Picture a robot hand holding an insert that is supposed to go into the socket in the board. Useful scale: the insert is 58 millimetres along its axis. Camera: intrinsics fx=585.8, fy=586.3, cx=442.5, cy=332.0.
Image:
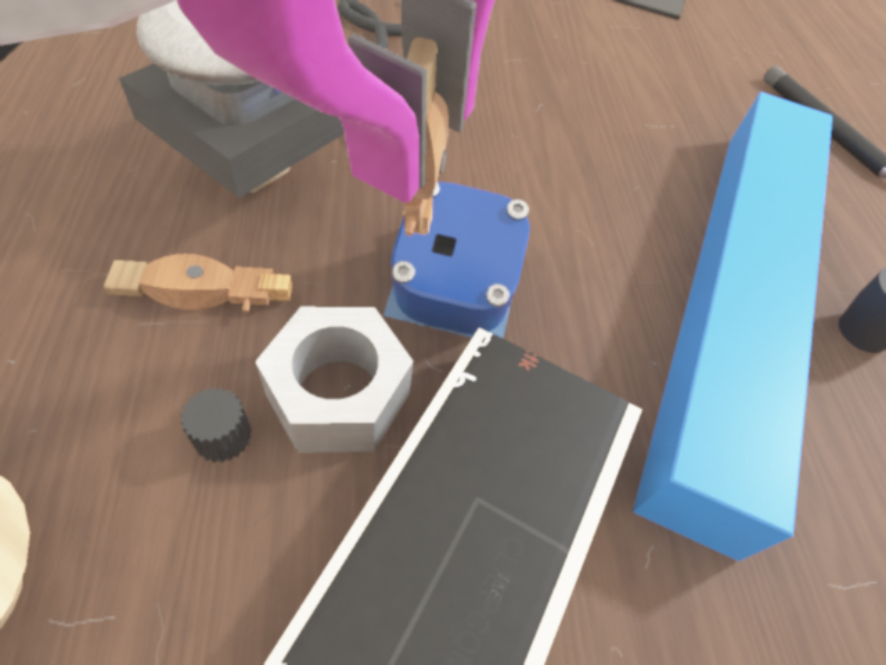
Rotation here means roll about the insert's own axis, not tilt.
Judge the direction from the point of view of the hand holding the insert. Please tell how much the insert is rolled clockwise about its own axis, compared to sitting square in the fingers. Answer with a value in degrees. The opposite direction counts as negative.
-17

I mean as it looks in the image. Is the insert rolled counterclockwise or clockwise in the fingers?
Counterclockwise

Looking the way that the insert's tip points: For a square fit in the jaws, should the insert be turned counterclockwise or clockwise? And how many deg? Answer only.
17° clockwise

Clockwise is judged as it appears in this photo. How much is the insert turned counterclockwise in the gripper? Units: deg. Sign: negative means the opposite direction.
17
